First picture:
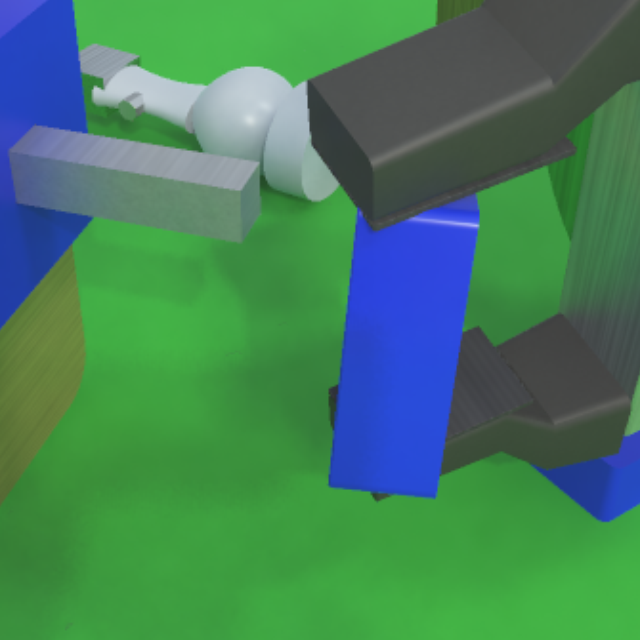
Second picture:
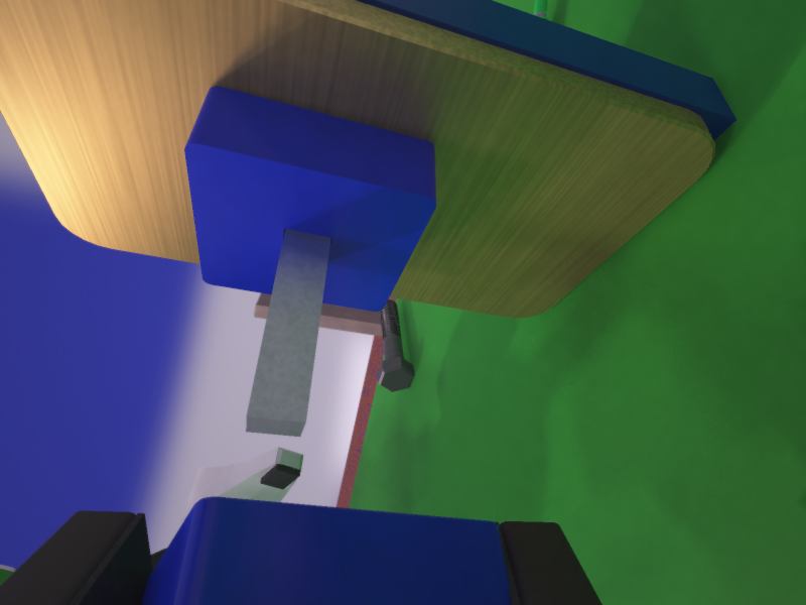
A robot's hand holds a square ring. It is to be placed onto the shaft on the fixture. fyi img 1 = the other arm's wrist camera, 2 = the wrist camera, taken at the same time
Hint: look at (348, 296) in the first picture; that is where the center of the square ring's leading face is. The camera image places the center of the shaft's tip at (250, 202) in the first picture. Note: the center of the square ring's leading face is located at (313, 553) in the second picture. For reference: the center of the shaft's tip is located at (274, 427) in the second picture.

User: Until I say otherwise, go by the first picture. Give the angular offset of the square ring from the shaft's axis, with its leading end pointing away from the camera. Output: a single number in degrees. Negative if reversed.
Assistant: -11

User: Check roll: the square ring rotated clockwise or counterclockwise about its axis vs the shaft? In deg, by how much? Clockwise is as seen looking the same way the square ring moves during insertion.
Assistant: clockwise, 13°

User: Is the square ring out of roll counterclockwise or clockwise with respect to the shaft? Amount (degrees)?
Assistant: clockwise, 13°

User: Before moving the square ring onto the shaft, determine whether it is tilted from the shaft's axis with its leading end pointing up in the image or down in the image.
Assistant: down

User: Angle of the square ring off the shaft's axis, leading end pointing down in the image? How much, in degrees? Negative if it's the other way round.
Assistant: 4

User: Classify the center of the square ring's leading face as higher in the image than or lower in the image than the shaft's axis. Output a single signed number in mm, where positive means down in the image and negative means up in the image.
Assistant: 10.3

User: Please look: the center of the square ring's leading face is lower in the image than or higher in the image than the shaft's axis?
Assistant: lower

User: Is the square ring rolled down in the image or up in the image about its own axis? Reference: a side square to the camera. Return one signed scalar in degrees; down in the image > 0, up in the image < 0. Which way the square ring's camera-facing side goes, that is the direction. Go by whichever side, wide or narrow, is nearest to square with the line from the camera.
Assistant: 22

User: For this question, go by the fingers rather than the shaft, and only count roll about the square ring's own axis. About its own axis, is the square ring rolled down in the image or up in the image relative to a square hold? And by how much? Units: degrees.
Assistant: up, 27°
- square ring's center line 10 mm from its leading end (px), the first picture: (420, 303)
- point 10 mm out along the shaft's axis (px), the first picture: (320, 214)
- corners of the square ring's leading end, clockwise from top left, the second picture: (199, 493), (502, 521), (373, 585), (145, 582)
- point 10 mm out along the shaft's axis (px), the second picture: (262, 500)
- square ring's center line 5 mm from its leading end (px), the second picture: (311, 594)
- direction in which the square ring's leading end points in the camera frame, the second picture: [-0.09, -0.74, 0.67]
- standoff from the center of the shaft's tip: 15.9 mm
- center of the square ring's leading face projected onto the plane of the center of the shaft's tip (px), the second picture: (325, 442)
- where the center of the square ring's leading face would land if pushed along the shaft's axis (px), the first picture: (238, 275)
